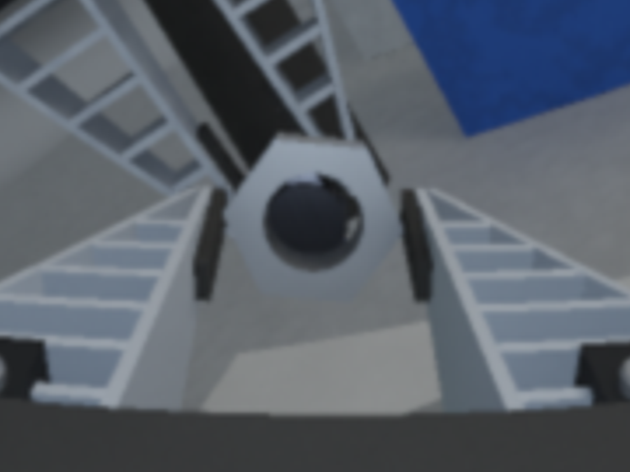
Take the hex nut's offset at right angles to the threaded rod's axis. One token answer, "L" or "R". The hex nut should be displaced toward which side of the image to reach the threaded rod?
L
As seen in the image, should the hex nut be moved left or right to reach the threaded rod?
Left
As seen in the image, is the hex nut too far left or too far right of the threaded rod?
Too far right
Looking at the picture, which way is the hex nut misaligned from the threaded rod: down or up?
Up
